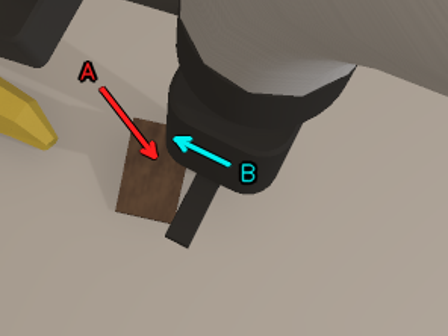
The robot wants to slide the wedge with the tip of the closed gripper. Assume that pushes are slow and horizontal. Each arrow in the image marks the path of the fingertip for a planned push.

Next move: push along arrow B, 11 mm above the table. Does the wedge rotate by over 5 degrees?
Yes.
